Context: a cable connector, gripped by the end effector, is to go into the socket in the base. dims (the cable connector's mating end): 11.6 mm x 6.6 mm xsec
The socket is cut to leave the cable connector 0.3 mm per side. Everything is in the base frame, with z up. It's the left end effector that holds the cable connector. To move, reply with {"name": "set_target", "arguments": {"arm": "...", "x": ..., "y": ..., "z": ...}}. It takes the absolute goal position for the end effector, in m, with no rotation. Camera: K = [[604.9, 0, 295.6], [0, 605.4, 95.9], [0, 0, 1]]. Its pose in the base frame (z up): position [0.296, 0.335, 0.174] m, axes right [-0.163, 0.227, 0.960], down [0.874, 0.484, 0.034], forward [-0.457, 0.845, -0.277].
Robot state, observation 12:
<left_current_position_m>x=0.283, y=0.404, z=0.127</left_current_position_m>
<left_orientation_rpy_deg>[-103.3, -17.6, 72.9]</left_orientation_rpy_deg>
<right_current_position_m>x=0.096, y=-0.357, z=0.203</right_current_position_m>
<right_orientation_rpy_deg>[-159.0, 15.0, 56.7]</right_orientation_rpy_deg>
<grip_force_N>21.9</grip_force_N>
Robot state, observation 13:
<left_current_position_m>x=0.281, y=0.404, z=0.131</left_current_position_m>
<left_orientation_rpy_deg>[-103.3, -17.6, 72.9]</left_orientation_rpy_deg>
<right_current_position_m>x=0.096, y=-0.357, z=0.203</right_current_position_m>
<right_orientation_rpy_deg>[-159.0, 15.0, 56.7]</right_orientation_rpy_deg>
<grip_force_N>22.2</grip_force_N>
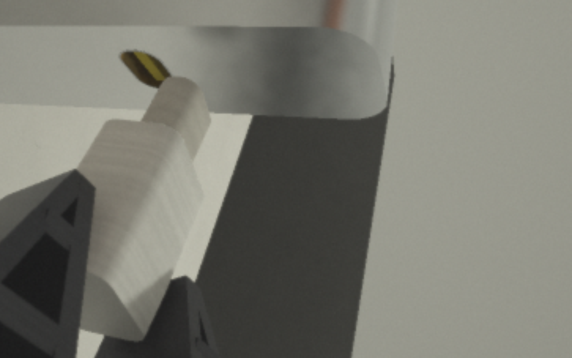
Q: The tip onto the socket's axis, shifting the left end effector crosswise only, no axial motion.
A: {"name": "set_target", "arguments": {"arm": "left", "x": 0.281, "y": 0.407, "z": 0.121}}
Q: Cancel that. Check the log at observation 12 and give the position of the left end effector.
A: x=0.283, y=0.404, z=0.127
